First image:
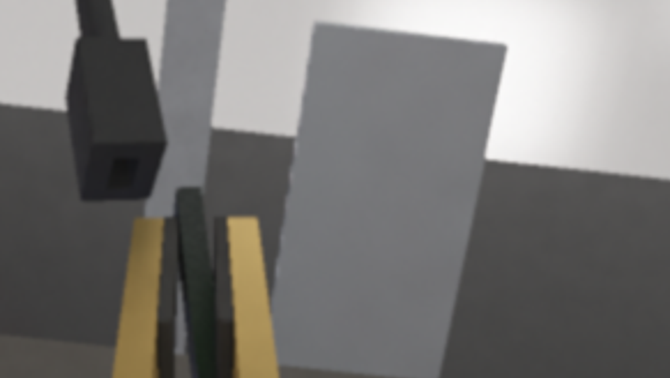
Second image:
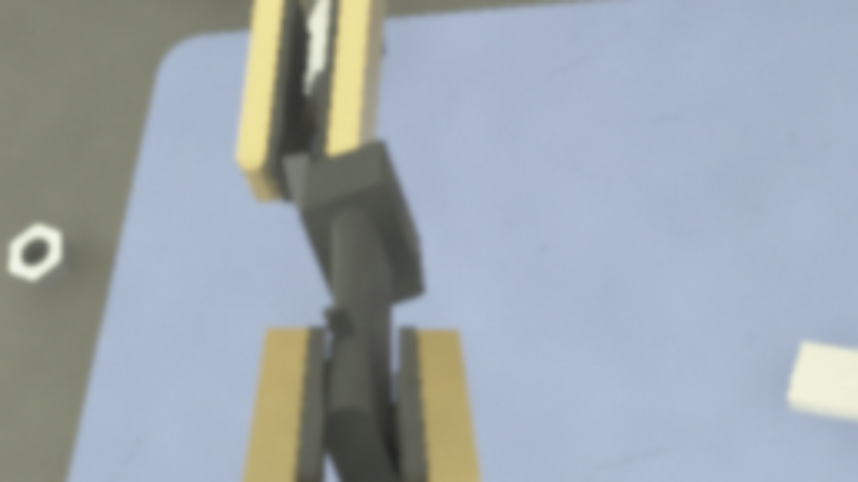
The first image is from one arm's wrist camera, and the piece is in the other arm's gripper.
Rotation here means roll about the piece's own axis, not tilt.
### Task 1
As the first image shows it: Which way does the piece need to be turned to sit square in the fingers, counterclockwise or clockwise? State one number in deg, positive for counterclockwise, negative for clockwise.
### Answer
20

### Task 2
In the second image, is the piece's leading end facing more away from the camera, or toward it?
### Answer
away

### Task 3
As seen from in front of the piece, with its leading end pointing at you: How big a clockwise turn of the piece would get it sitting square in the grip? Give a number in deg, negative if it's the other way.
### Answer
-20

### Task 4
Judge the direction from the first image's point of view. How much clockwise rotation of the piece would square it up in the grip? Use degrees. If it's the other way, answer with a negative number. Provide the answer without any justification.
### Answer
-20
